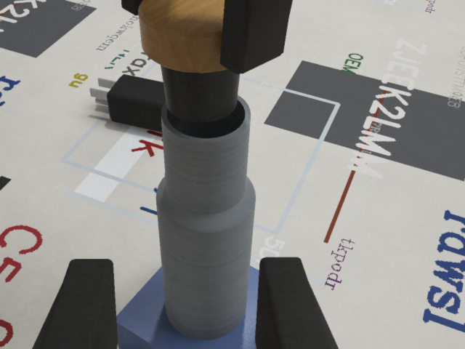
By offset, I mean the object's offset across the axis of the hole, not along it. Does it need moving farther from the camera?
No.
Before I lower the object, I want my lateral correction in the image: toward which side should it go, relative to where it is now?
The right.
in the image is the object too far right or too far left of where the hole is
too far left
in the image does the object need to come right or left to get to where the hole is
right
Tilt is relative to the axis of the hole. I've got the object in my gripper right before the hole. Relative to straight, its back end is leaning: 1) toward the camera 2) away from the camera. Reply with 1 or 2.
2
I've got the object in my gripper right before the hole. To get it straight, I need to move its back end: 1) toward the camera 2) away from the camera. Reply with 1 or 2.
1
